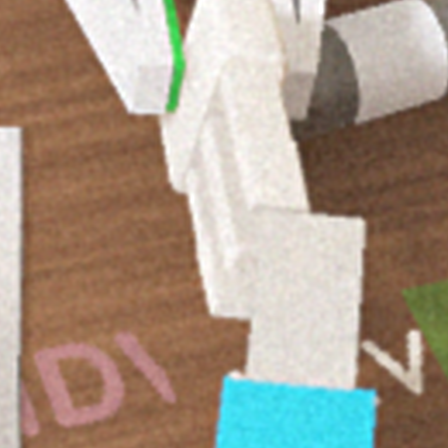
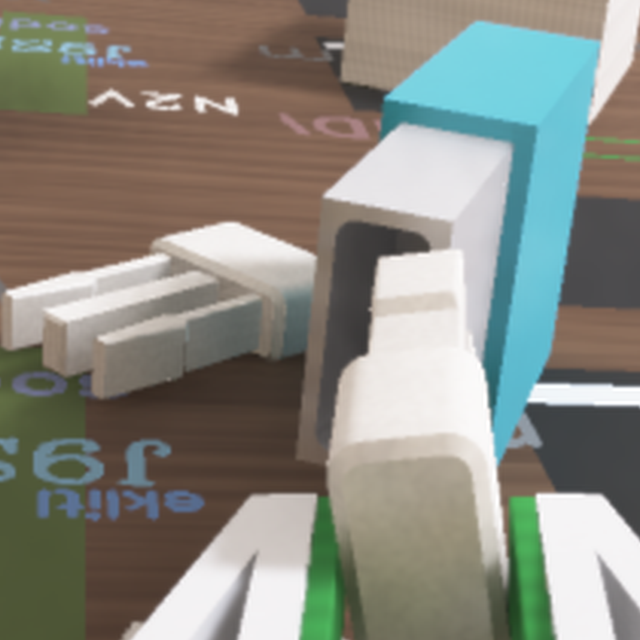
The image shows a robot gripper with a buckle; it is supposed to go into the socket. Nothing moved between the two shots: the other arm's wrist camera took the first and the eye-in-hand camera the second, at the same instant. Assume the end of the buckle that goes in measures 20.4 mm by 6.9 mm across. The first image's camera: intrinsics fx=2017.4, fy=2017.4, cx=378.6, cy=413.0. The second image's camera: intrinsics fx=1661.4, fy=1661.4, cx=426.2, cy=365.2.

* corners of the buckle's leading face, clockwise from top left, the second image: (377, 258), (461, 248), (485, 445), (405, 453)
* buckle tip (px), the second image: (432, 354)
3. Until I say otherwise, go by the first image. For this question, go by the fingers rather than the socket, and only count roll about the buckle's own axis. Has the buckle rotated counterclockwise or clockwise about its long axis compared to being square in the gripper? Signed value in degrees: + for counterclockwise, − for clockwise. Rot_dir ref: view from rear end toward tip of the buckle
7
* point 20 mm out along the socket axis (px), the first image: (316, 175)
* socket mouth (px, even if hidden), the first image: (306, 290)
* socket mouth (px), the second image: (371, 345)
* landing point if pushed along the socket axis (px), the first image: (257, 277)
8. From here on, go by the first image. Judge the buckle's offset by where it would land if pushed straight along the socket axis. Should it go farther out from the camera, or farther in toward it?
Farther out from the camera, 1.3 mm.
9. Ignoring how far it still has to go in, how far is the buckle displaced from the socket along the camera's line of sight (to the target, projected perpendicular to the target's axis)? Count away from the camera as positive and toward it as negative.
-1.3 mm
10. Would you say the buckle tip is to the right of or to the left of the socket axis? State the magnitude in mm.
left, 5.9 mm
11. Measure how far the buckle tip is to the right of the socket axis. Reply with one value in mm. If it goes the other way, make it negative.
-5.9
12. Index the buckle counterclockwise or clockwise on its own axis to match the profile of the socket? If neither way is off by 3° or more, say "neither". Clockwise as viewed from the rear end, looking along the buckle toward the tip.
clockwise
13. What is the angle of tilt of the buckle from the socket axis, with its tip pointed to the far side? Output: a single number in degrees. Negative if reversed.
-2
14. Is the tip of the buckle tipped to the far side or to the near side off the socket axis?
near side
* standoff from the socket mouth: 2.4 mm
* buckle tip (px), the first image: (259, 263)
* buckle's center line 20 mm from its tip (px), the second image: (430, 468)
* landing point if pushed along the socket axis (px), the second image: (439, 344)
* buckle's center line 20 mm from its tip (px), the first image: (235, 153)
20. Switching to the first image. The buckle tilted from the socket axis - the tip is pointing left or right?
right
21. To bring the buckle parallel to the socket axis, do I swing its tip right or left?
left
